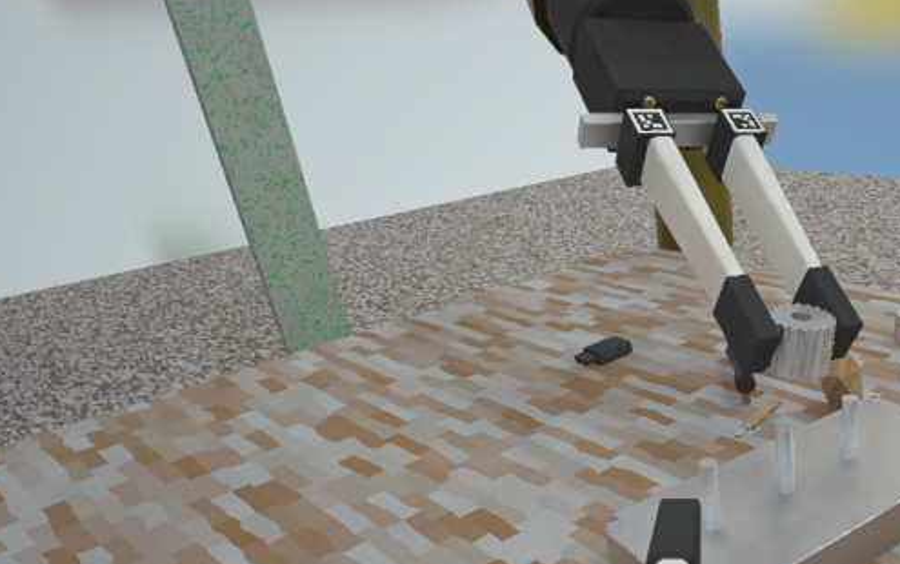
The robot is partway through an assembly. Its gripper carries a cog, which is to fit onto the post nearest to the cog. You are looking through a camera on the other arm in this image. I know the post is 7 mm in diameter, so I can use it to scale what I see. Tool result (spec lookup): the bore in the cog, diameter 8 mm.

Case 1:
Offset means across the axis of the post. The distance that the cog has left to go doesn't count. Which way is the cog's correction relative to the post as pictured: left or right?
Left

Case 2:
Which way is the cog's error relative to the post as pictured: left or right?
Right

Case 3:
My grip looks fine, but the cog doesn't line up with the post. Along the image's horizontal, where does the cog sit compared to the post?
To the right of it.

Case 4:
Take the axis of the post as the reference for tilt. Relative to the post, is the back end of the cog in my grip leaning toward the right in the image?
Yes

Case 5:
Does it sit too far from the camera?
Yes.

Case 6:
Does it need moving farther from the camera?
No.

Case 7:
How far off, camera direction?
4 mm too far from the camera.
